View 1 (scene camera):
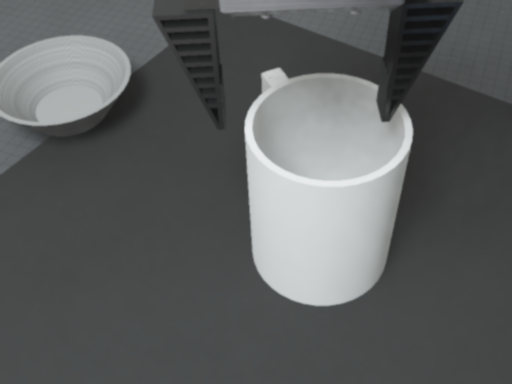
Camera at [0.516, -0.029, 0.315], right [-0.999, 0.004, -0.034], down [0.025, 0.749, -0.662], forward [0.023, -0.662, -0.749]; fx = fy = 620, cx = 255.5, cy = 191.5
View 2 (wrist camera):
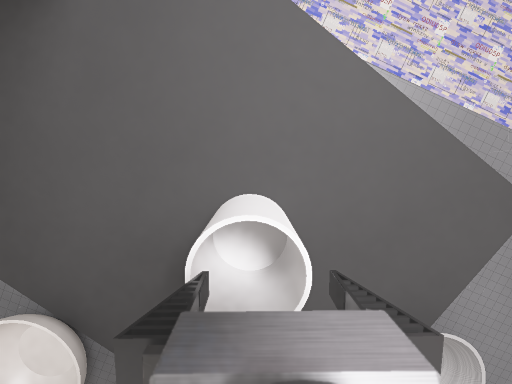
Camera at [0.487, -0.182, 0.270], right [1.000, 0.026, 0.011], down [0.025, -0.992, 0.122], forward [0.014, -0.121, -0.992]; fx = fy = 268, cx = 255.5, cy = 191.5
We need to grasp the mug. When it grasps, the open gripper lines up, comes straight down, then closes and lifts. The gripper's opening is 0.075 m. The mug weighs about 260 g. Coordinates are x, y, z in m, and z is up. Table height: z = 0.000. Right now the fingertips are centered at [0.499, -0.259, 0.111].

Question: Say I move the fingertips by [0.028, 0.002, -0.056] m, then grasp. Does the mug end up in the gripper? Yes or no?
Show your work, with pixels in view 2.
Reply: Open fingertips: [254, 249] and [344, 249]
Their height above the table: 0.055 m
Way in: clear.
The fingers overlap it by 0.048 m from their tips.
Width at the pads: 0.003 m
Once gripped, the pads press on it about 10° from head-on.
Weight: about 260 g
Center of mass: [252, 254], 0.038 m horizontally from the middle of where it's gripped
The pads can hold that.
Answer: Yes

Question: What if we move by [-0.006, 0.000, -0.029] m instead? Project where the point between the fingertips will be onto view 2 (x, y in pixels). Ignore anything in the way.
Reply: [258, 264]

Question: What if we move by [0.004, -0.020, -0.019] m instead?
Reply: [272, 296]
